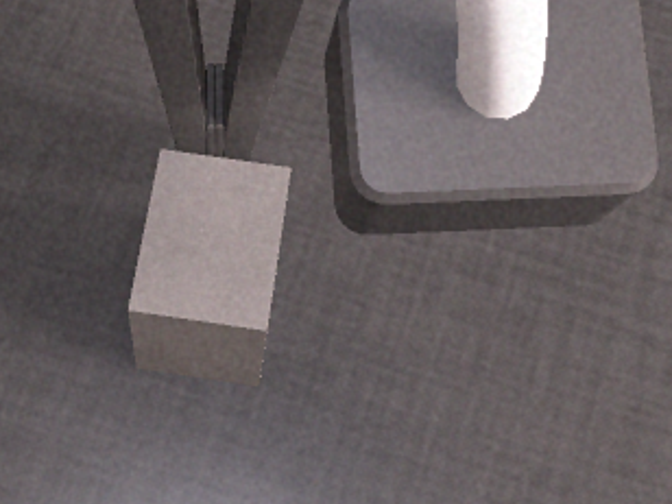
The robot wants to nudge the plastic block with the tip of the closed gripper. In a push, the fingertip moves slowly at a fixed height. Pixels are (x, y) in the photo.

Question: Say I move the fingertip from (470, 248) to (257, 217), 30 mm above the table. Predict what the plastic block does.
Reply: It slides, and turns counterclockwise by about 15° (seen from above).
